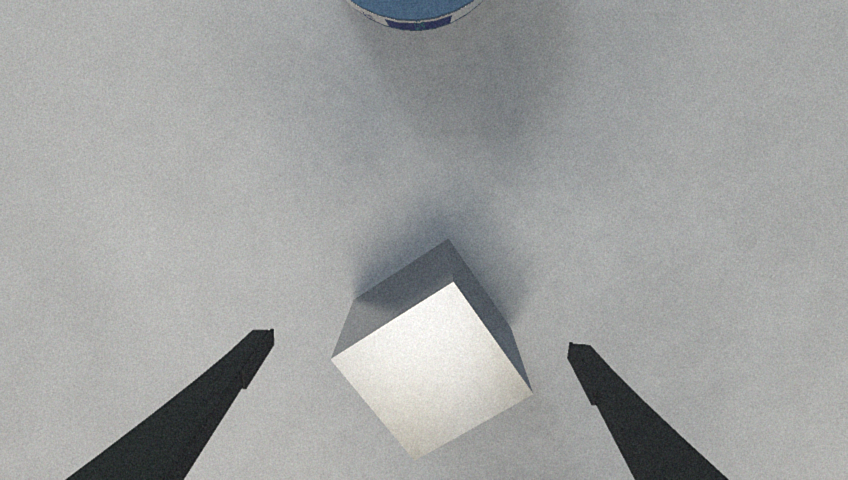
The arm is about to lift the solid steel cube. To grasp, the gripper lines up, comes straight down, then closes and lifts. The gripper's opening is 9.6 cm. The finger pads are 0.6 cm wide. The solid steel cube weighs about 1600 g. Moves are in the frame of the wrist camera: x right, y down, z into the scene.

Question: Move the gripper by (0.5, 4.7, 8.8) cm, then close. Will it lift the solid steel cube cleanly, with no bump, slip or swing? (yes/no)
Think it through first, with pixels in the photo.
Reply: Open fingertips: (337, 394) and (526, 403)
Their height above the table: 1.9 cm
Way in: clear.
The fingers overlap it by 4.0 cm from their tips.
They meet a corner or a slope.
That's too steep for friction to hold.
Answer: no

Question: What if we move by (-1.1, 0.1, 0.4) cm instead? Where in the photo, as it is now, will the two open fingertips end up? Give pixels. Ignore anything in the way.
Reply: (244, 336) and (530, 349)

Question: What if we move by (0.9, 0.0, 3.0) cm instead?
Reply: (321, 321) and (568, 332)
